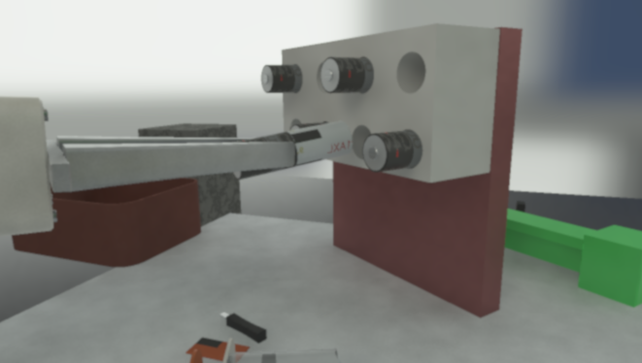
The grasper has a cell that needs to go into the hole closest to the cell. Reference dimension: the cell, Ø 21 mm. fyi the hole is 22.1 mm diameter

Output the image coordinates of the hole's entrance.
x=362, y=142
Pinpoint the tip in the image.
x=343, y=137
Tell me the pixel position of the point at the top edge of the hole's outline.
x=360, y=125
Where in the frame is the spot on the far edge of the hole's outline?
x=351, y=143
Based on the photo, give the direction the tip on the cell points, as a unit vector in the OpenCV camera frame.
[0.89, -0.23, 0.40]
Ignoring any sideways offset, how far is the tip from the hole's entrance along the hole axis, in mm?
16.8 mm
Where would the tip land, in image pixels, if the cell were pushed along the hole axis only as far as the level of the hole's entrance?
x=365, y=135
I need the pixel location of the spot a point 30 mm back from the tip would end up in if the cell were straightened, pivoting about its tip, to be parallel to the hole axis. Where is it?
x=301, y=141
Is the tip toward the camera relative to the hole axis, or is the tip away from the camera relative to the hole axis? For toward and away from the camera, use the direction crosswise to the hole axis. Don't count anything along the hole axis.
toward
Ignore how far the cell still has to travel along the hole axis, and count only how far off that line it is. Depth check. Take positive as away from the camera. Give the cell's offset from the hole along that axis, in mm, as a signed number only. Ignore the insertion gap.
-3.6
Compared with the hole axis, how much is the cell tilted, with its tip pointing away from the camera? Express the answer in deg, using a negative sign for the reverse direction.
-7
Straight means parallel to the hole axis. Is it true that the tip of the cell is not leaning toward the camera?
No
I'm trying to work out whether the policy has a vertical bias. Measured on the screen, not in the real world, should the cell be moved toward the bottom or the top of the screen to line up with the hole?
Bottom
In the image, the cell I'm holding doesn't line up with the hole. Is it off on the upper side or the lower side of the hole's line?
upper
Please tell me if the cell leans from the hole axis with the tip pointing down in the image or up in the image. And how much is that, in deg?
up, 6°
